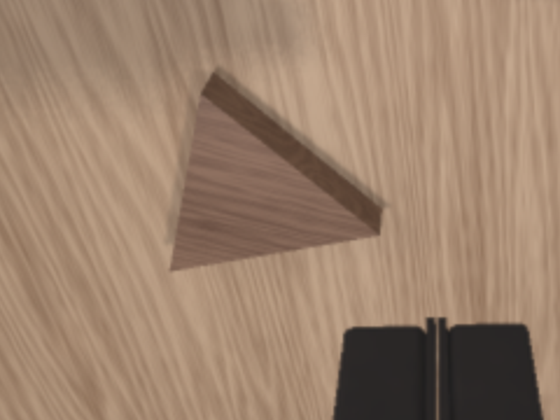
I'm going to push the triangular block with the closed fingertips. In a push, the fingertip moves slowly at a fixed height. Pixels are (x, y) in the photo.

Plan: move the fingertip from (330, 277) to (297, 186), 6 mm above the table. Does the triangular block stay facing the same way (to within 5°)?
No

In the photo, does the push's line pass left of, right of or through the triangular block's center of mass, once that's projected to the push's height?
Right of it

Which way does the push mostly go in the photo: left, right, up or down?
up
